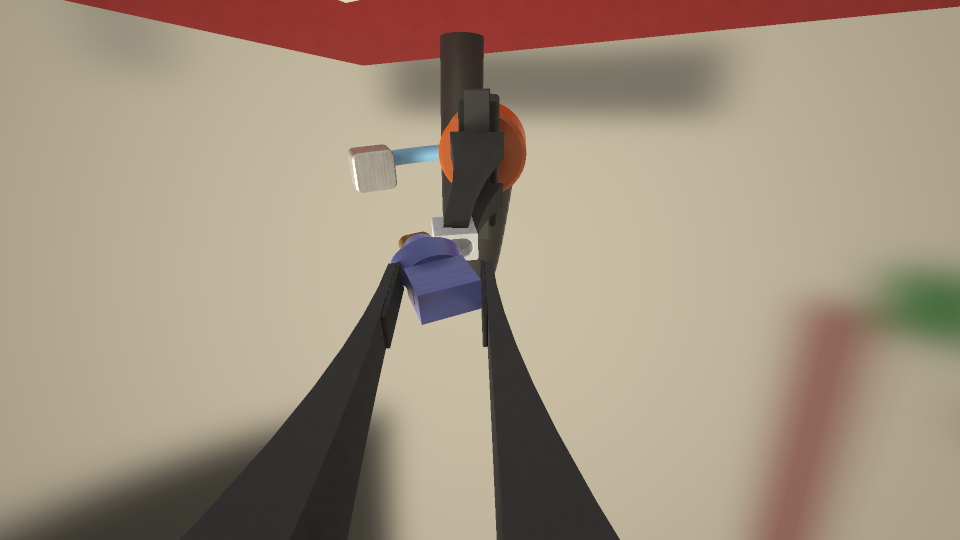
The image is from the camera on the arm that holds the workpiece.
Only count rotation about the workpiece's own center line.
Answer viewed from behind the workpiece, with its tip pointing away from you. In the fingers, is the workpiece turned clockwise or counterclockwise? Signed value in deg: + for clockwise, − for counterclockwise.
-3
